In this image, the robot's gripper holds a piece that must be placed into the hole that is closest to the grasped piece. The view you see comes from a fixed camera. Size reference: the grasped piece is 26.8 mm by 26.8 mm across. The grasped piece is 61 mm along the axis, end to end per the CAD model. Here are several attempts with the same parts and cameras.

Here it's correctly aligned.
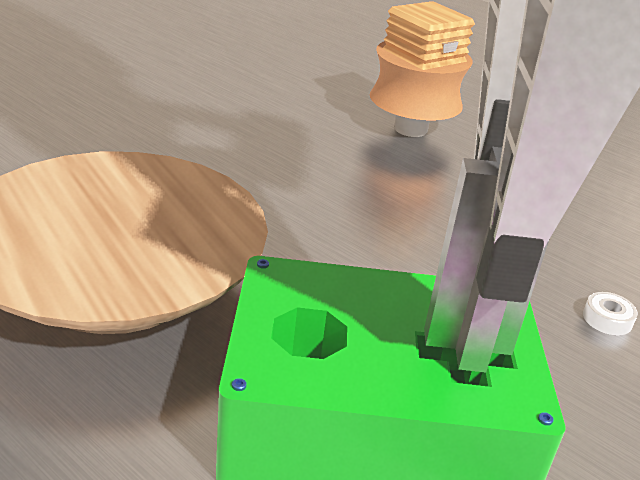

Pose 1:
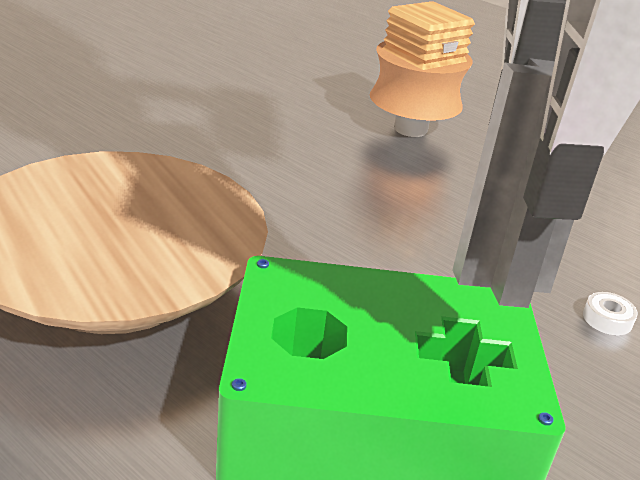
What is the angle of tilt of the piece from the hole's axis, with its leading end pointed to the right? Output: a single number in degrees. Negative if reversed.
0.0

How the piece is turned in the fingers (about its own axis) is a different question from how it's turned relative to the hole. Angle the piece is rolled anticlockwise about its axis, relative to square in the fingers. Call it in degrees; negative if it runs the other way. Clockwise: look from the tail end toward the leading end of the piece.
-0.2
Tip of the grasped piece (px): (500, 281)
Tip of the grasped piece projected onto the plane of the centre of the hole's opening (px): (477, 363)
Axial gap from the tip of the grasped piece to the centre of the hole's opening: 32 mm

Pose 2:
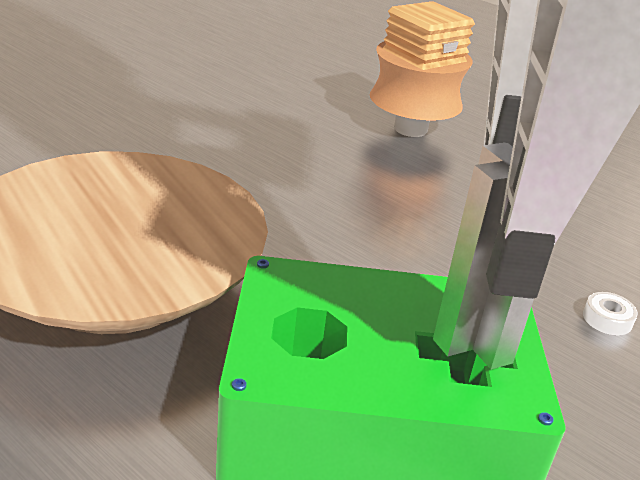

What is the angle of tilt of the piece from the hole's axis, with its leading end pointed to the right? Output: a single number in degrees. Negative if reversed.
0.0

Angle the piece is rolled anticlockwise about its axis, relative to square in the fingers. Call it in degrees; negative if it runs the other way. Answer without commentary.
+28.5
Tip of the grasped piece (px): (476, 338)
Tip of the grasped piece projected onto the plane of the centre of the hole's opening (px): (472, 350)
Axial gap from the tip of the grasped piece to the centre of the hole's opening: 5 mm

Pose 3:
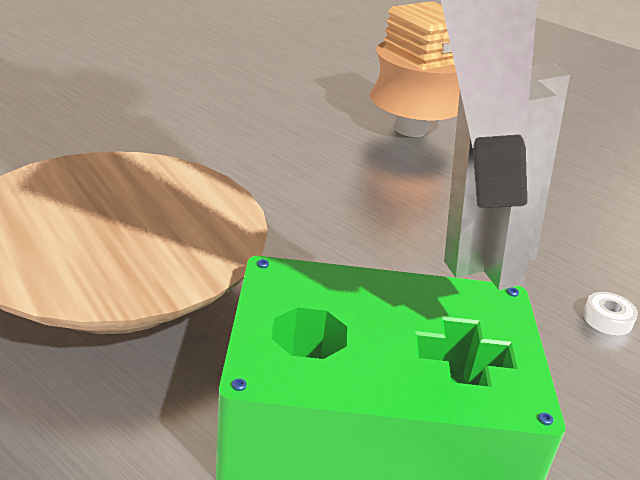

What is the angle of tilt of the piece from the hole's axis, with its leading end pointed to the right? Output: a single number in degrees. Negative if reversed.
+5.8

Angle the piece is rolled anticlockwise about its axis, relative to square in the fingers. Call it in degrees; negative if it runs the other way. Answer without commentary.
+28.6
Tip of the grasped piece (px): (490, 260)
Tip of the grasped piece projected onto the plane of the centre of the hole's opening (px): (471, 329)
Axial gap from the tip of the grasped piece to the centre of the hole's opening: 28 mm

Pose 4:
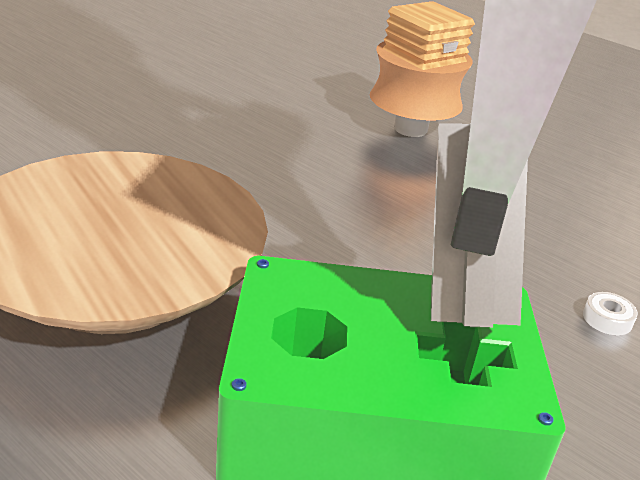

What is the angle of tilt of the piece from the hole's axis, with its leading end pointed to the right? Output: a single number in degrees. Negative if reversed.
+12.6

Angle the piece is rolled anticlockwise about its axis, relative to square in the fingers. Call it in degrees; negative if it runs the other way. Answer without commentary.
+9.4
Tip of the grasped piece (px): (474, 321)
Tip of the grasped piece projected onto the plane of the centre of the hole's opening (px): (467, 344)
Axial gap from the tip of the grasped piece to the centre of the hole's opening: 9 mm

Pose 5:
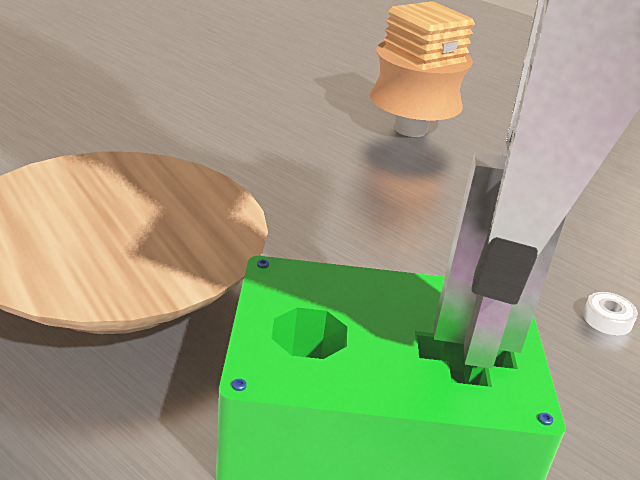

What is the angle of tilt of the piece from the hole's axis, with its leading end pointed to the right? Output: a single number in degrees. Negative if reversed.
0.0

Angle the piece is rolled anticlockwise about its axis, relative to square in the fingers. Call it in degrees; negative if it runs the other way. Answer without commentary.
+7.8
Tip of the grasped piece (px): (476, 337)
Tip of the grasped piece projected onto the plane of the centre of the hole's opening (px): (473, 349)
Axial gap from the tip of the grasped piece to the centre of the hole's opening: 5 mm

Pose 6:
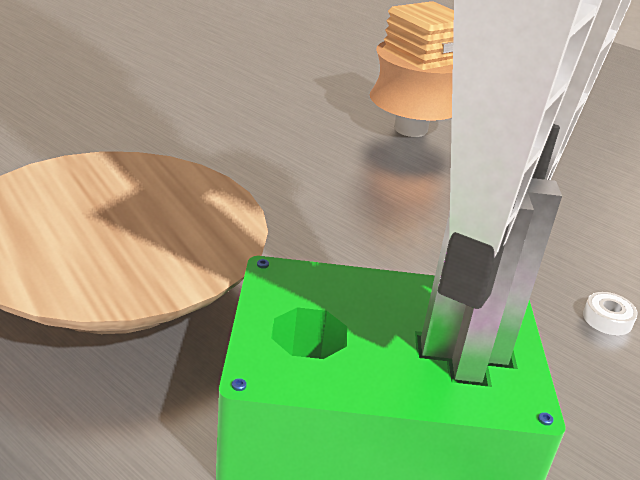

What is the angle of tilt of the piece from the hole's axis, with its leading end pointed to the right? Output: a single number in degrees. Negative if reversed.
+0.1

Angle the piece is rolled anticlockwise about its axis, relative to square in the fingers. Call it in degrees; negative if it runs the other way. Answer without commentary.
+27.5
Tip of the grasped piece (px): (464, 351)
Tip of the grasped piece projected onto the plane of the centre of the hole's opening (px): (463, 351)
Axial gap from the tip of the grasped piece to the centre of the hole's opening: 0 mm
